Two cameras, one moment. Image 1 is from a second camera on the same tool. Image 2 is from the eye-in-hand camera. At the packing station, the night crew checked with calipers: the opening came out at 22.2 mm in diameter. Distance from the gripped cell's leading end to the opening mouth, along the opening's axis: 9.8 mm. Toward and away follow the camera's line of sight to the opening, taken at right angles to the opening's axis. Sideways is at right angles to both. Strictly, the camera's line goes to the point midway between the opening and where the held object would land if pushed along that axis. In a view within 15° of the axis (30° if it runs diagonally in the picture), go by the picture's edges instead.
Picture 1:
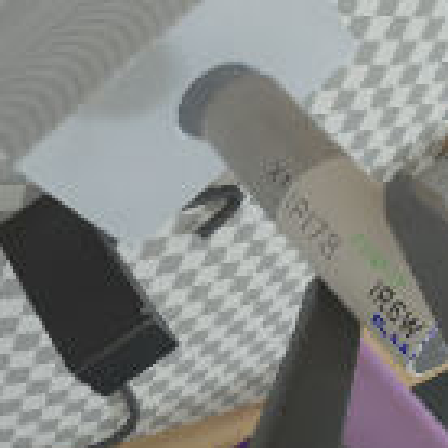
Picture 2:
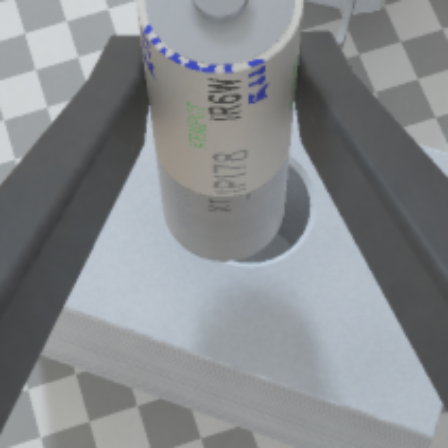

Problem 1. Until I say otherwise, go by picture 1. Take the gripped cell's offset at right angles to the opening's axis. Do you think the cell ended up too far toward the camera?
Yes

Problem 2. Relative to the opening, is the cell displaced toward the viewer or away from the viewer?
Toward the viewer
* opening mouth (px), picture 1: (220, 104)
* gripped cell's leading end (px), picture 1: (241, 110)
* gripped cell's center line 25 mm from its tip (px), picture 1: (306, 183)
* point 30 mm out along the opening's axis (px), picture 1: (293, 186)
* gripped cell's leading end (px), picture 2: (223, 204)
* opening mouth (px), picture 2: (249, 203)
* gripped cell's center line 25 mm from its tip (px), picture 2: (222, 145)
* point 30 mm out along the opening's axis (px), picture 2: (248, 133)
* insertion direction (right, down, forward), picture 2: [0.06, 0.46, 0.89]
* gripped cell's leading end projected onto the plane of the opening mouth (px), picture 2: (224, 225)
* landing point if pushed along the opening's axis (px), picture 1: (218, 85)

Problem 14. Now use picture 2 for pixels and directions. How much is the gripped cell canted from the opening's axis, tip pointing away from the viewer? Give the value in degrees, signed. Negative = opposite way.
0
